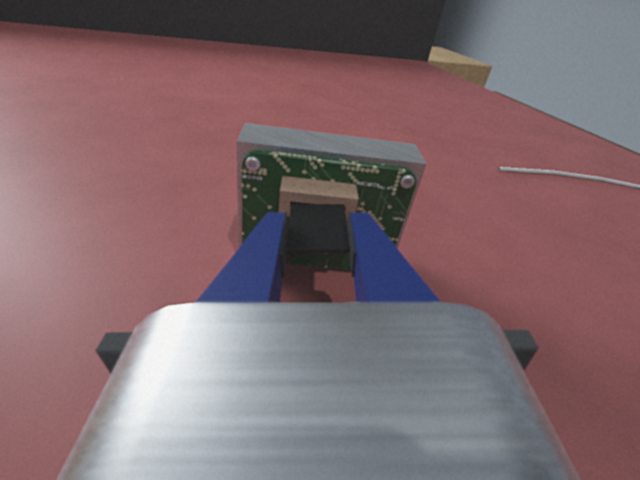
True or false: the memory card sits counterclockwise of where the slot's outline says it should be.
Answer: True.
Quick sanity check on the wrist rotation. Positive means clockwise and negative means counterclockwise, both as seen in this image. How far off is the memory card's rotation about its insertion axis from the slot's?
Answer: -7.4°
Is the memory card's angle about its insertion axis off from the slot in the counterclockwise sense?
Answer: Yes.
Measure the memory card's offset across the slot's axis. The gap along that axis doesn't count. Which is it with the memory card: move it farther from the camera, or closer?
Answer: Move it farther from the camera, 2.3 mm.
